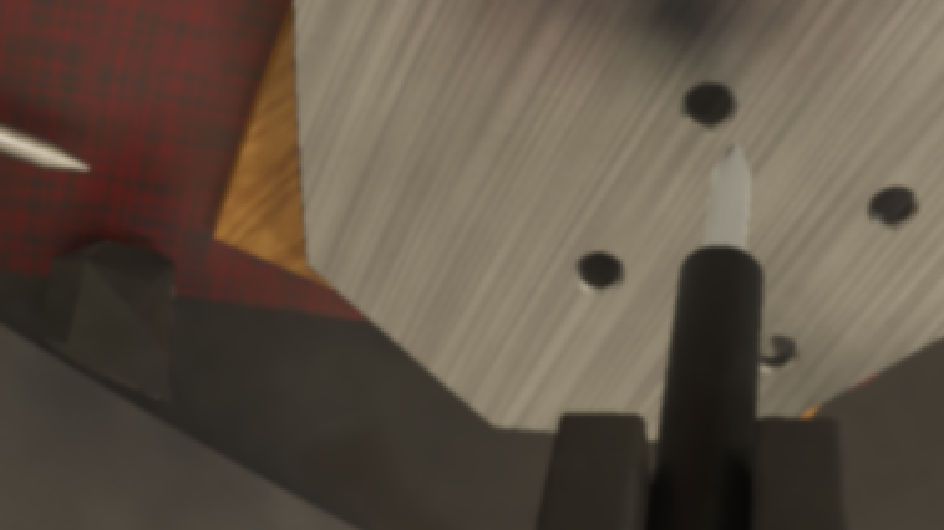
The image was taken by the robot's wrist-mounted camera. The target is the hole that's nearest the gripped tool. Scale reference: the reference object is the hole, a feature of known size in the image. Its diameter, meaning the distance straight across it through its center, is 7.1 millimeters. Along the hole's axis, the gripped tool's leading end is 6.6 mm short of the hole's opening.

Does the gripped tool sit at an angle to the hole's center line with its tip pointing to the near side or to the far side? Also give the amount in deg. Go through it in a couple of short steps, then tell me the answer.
If it were straight, the gripped tool would be seen about 27° from end-on
It's seen about 35° from end-on
Its rear end leans 35 - 27 = 8° to the far side, so its tip points to the near side
Answer: 8° to the near side
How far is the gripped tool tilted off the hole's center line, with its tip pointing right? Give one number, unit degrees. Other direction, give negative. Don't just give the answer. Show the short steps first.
Tip at x=734, y=143
50 mm back along its center line: x=709, y=402
If it were straight, that would be at x=759, y=357
The difference has a component of 54.9 px left
At about 9.25 px/mm, that's 54.9 / 9.25 = 5.9 mm
Its rear end leans asin(5.9 / 50) = 7° that way, so its tip points right
Answer: 7
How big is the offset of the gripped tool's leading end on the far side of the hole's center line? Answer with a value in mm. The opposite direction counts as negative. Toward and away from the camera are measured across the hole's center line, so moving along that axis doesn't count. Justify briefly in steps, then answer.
Tip at x=734, y=143, hole at x=709, y=106
Gap along the axis ≈ 6.6 mm
Pushed straight in, it lands at x=732, y=123
Its miss has a component of 19.2 px to the far side
Scale that way ≈ 5.97 px/mm
Offset = 19.2 / 5.97 = 3.2 mm
Answer: 3.2
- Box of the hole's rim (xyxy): [685, 85, 733, 127]
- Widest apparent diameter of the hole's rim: 48 px
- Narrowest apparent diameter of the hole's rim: 42 px
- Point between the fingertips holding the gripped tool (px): x=701, y=482
